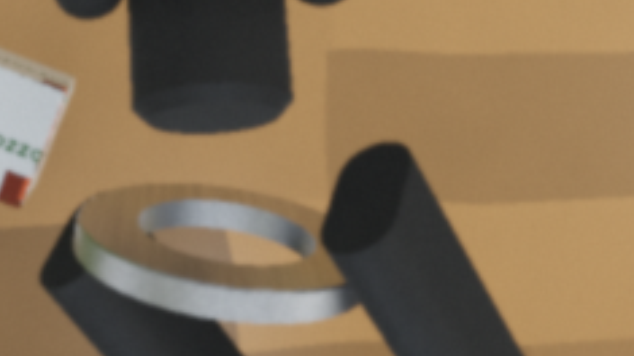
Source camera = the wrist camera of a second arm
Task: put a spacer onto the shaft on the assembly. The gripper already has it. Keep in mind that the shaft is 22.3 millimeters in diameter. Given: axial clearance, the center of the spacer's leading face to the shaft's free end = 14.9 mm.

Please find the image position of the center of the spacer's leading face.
[227, 230]

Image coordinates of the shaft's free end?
[213, 119]

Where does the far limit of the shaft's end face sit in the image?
[214, 134]

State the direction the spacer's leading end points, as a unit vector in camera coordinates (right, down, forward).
[0.15, -0.97, -0.20]

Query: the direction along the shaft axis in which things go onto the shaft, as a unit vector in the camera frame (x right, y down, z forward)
[-0.06, -0.96, 0.26]

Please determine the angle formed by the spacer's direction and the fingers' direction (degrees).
42 deg

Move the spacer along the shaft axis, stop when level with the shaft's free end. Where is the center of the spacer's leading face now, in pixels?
[220, 122]

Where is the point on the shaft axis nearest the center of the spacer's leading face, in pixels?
[220, 228]

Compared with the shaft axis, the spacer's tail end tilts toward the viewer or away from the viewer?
Away

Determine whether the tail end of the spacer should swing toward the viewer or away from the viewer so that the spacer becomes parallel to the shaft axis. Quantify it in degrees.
Toward, 27 deg

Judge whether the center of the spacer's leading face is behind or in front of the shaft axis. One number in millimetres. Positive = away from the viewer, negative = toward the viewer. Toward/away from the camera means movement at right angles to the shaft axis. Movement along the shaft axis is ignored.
+2.2

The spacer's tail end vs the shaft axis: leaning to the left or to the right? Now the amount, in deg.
Left, 12 deg
